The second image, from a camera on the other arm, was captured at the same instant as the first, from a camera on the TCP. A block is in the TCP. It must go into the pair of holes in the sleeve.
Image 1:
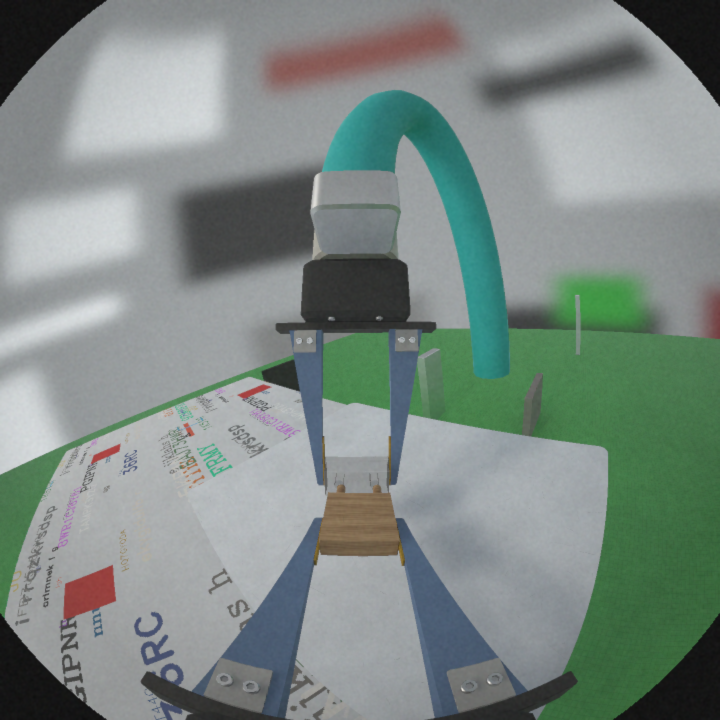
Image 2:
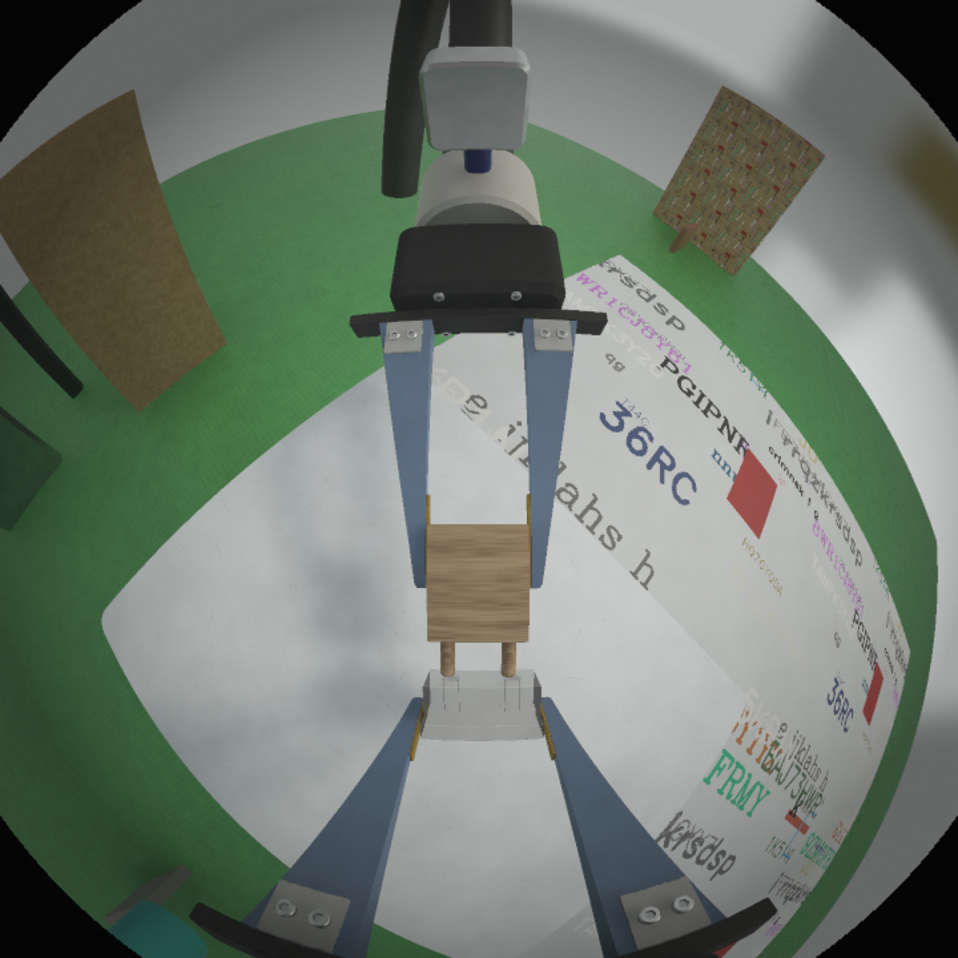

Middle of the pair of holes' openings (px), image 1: (356, 484)
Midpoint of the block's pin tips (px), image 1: (359, 487)
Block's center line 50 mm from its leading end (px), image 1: (359, 533)
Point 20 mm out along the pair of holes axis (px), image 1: (356, 499)
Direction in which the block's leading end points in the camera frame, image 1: [0.00, -0.08, 1.00]
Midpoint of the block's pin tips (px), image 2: (478, 675)
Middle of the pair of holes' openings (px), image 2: (482, 678)
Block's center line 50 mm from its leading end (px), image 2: (478, 557)
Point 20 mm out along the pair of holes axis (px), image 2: (482, 632)
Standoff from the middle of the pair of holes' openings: 0.2 mm
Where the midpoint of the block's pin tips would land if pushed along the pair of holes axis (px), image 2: (478, 676)
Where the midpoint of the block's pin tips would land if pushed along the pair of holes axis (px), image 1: (359, 487)
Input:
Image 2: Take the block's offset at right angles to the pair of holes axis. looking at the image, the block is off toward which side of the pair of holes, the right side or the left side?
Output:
the left side
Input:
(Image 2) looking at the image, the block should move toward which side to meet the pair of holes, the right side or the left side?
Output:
the right side
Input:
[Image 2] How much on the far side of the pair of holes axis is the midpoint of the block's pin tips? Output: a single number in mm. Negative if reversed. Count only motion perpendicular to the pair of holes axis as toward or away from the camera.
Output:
+2.5
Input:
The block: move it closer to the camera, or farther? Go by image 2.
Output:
Closer
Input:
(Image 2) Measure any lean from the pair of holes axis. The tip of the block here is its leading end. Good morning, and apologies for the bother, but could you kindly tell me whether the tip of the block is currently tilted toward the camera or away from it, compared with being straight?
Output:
Toward
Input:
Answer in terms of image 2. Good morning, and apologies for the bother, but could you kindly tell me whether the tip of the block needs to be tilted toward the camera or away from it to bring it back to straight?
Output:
Away
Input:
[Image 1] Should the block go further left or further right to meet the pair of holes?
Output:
left
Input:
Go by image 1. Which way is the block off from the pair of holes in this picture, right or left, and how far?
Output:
Right, 1.6 mm
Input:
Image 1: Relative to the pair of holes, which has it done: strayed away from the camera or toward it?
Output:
away
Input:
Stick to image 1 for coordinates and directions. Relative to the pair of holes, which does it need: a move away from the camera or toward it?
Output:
toward
